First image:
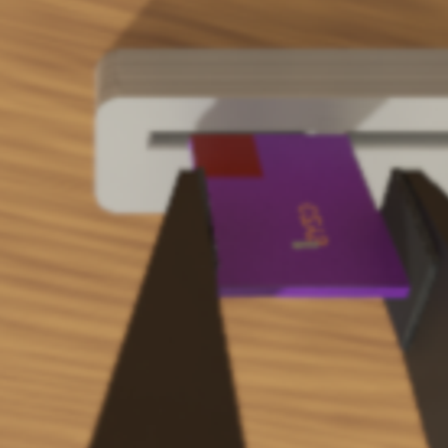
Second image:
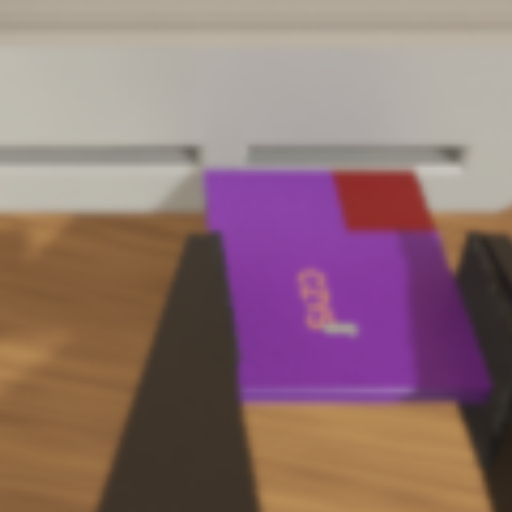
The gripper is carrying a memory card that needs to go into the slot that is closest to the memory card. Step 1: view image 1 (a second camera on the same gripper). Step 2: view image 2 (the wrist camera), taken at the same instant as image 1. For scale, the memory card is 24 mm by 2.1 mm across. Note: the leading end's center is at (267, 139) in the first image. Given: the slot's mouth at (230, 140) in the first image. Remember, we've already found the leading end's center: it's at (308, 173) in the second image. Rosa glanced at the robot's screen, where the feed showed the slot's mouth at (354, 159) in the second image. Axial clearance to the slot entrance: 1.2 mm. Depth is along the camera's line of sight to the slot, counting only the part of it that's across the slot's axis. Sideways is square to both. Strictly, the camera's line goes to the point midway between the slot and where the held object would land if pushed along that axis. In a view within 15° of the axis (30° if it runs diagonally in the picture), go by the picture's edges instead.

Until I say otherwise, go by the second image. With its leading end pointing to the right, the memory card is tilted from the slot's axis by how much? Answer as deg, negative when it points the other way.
1
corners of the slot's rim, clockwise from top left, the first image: (150, 133), (312, 133), (309, 147), (150, 147)
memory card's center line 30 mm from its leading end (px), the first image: (306, 281)
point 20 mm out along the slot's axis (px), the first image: (248, 230)
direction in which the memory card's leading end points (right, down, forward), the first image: [0.00, -0.59, 0.81]
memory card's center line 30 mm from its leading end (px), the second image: (356, 379)
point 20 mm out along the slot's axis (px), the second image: (392, 280)
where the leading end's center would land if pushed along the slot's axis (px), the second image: (306, 167)
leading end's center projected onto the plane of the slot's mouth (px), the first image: (266, 134)
